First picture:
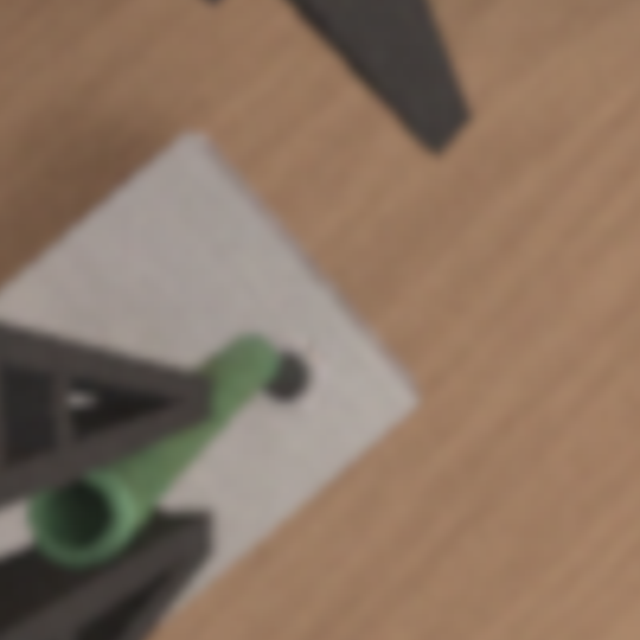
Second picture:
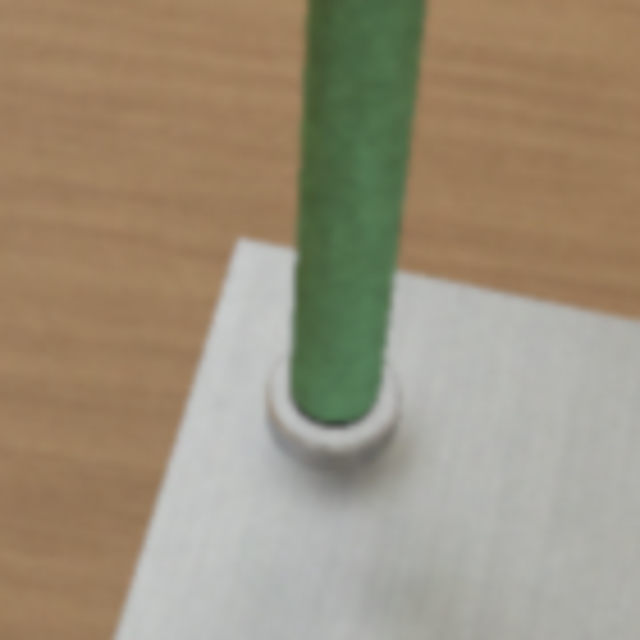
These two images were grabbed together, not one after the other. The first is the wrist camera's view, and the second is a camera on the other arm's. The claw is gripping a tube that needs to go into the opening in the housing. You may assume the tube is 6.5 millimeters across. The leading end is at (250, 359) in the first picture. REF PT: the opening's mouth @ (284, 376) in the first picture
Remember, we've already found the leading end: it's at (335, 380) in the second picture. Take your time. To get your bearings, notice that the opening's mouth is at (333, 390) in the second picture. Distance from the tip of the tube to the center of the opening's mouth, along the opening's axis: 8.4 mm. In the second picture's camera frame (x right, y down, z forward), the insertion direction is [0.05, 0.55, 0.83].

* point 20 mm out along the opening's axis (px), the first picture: (270, 393)
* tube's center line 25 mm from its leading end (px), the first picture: (227, 379)
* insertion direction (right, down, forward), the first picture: [-0.01, 0.00, 1.00]
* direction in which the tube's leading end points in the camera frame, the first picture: [-0.01, 0.00, 1.00]
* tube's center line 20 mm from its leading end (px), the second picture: (350, 203)
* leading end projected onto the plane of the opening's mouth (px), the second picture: (329, 442)
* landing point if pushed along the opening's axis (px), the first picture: (257, 353)

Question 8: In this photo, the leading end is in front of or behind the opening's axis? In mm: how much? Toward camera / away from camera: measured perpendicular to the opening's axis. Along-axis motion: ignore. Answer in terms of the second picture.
4.4 mm in front

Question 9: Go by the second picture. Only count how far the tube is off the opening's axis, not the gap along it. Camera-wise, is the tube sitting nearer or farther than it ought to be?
nearer
